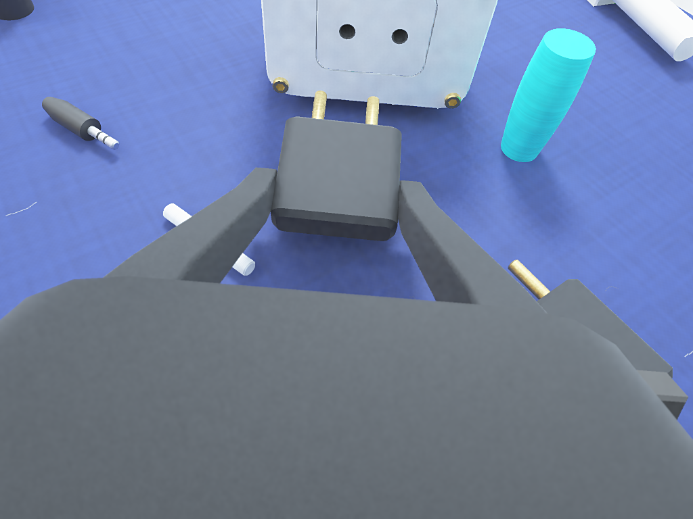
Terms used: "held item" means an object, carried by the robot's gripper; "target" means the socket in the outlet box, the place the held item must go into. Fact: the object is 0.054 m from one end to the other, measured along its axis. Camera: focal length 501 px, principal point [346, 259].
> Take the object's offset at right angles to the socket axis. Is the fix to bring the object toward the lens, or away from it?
Toward the lens, 13.3 mm.
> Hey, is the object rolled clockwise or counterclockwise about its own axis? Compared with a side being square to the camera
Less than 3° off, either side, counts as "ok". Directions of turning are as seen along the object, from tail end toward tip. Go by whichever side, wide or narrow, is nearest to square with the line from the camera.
ok
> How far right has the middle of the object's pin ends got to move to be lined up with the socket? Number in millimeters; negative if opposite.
8.1
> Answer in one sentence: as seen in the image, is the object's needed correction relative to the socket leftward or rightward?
Its needed correction is rightward.
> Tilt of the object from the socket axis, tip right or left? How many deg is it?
1.4° right
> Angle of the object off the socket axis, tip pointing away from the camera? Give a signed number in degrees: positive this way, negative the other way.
-9.3
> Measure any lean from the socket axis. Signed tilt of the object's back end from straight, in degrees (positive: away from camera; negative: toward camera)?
+9.3°
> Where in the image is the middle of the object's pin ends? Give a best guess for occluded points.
[347, 96]
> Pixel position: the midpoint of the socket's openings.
[373, 34]
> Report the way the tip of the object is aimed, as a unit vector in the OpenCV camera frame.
[0.08, -0.91, 0.41]
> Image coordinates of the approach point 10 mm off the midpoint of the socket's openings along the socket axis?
[372, 50]
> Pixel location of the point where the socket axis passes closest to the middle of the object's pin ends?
[372, 65]
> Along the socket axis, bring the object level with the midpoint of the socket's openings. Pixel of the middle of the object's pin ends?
[349, 65]
